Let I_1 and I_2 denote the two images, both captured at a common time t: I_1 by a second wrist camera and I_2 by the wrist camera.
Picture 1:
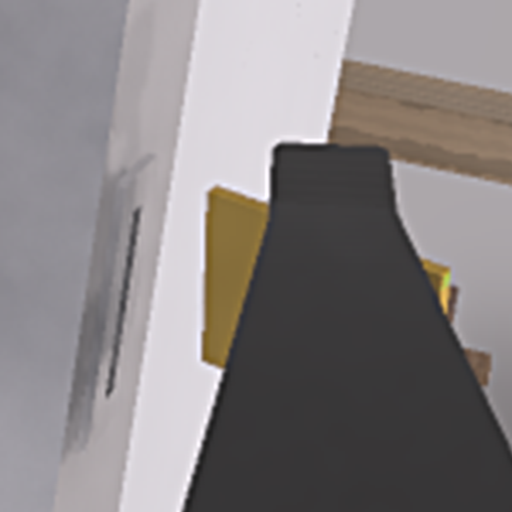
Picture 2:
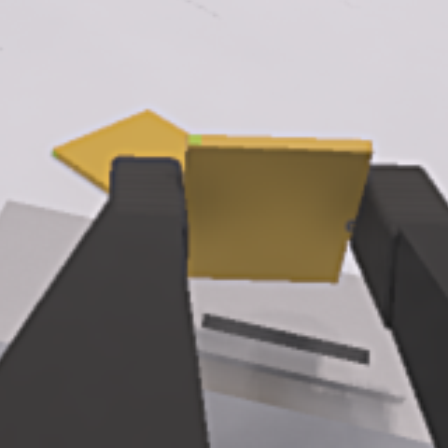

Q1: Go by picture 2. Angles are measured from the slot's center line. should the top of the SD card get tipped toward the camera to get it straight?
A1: no
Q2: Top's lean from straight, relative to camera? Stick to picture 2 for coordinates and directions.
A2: 21° toward the camera.
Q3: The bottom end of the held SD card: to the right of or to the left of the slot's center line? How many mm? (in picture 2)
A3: 6.0 mm left
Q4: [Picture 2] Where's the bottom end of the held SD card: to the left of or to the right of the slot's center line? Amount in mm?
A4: 6.0 mm left
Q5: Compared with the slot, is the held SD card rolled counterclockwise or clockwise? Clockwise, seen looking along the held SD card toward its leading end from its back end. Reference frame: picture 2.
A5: counterclockwise
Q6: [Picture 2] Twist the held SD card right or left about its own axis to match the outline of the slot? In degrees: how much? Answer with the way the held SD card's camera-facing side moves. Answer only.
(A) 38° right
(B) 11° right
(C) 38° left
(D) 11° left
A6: D
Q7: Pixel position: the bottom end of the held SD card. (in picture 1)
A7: (207, 274)
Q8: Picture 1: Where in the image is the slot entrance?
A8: (123, 302)
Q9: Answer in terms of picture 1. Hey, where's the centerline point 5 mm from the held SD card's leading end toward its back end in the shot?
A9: (241, 287)
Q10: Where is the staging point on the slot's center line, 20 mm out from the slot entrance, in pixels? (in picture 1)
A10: (278, 339)
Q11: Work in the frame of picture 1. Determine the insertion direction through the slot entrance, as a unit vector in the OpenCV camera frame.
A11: [-0.97, -0.19, 0.14]
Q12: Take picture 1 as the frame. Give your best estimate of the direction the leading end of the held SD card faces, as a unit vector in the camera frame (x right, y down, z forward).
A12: [-0.85, -0.22, 0.48]
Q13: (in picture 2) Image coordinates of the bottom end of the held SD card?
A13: (255, 275)
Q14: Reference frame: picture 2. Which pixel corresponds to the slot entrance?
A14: (285, 338)
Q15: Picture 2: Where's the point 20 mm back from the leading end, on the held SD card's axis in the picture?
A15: (270, 196)
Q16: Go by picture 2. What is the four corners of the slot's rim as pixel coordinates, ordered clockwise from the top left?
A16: (203, 312), (369, 350), (369, 365), (201, 327)
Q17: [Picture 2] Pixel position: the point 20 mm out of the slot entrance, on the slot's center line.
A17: (307, 229)
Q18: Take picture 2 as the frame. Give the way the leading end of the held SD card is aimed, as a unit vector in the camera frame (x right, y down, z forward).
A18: [0.00, 0.73, 0.68]
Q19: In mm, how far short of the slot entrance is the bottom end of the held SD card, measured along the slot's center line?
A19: 9.9 mm
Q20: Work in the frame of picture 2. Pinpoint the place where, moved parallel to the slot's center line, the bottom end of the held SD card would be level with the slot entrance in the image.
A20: (245, 328)
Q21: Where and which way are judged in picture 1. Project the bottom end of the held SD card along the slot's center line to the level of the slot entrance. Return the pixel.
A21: (131, 256)
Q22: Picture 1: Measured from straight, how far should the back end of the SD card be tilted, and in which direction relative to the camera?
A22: 20°, away from the camera
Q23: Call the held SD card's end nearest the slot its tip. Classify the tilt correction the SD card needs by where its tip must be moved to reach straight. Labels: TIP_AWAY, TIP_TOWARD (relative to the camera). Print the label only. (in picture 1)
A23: TIP_TOWARD
